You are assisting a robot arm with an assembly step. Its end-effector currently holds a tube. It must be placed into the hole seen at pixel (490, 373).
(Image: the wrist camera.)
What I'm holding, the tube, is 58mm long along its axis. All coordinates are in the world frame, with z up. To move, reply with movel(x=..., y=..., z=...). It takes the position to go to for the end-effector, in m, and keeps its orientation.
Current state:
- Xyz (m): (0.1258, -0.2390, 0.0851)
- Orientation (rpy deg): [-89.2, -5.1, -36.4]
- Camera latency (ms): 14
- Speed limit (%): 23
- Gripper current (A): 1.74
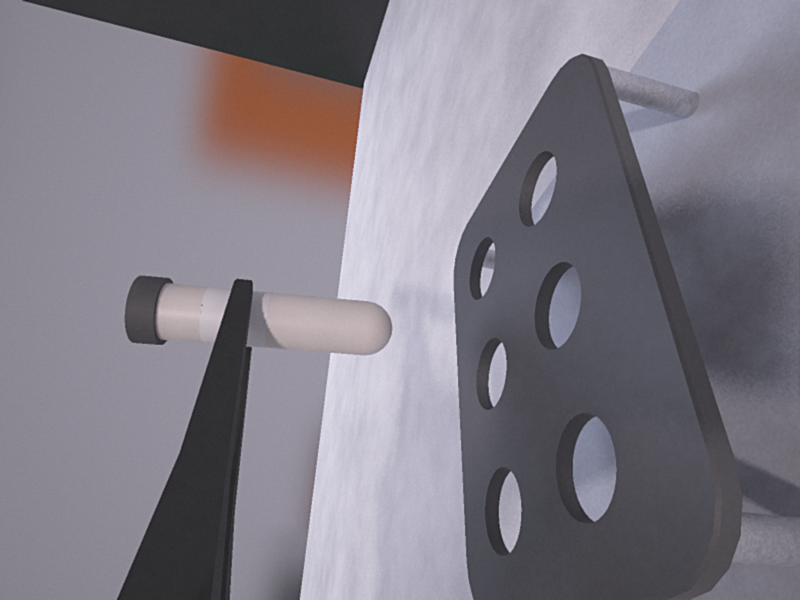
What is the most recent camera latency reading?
14 ms
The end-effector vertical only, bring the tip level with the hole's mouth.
movel(x=0.1258, y=-0.2390, z=0.0685)
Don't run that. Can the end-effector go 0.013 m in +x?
movel(x=0.1388, y=-0.2390, z=0.0851)
